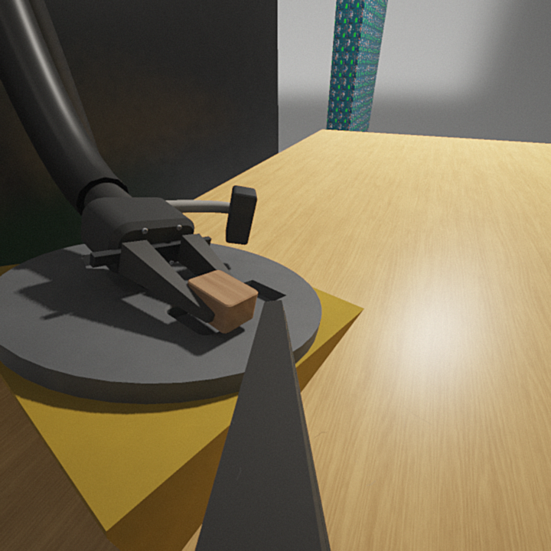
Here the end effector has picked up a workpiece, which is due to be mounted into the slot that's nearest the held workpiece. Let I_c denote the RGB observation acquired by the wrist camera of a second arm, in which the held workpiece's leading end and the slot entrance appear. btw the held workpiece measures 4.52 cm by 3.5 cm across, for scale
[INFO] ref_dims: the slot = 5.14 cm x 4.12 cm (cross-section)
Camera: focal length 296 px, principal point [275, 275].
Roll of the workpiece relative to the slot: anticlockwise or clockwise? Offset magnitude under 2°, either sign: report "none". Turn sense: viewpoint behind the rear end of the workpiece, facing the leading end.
none

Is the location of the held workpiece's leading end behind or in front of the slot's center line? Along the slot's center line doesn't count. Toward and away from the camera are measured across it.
in front

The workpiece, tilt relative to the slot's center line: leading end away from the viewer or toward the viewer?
away

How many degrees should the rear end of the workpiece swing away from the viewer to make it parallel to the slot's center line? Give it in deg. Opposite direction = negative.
5
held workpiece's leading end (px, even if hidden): [219, 312]
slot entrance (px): [202, 313]
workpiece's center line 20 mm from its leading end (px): [222, 291]
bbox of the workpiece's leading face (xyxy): [185, 294, 253, 334]
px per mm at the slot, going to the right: 1.2
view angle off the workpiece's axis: 55°
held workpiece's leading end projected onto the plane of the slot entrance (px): [218, 323]
